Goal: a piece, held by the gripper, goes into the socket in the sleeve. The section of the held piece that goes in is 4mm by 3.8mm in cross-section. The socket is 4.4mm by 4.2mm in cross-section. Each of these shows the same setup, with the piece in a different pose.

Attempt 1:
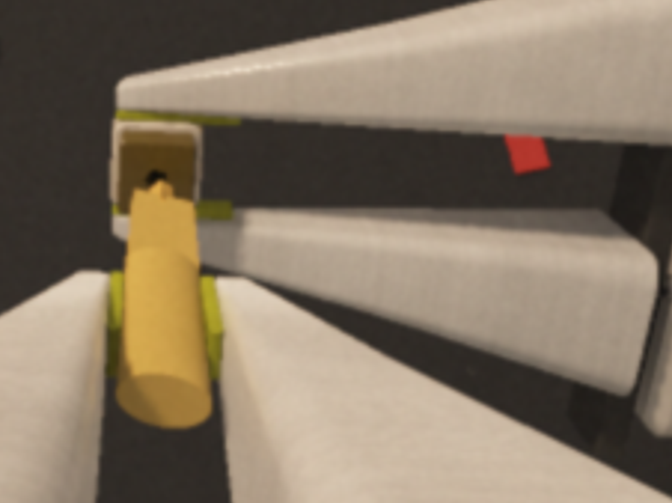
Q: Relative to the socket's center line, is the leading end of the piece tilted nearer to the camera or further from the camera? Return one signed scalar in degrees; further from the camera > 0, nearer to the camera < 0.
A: 0
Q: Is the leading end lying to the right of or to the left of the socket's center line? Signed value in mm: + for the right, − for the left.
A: 1
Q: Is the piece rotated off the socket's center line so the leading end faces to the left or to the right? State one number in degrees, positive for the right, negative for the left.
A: 0
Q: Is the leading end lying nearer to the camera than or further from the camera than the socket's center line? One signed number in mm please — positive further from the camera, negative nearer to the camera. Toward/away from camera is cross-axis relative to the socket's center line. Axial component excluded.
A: 1
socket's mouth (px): [156, 180]

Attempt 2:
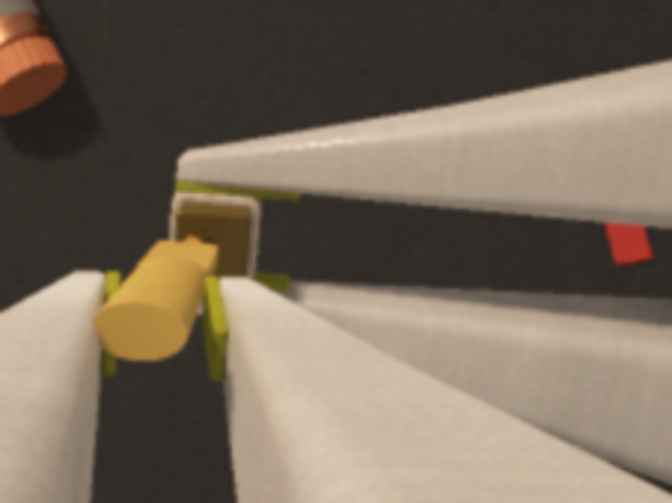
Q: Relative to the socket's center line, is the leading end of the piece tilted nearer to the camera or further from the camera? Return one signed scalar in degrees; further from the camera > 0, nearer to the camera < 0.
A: 8
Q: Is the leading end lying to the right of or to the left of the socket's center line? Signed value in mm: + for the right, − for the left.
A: -4
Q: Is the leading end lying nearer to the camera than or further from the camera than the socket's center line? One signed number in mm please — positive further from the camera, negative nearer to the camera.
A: -1
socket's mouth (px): [210, 250]

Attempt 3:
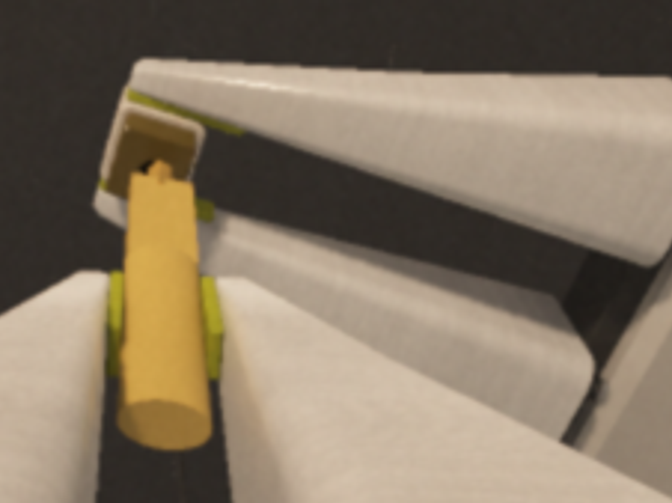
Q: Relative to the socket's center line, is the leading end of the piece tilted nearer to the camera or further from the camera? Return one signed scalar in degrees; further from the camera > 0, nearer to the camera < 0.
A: 0
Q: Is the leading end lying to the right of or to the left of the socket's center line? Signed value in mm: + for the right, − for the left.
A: 2
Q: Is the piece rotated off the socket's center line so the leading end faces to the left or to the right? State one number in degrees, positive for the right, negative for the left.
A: -3
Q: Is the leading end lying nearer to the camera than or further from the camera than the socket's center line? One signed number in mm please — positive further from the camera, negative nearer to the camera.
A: -2
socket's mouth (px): [149, 171]
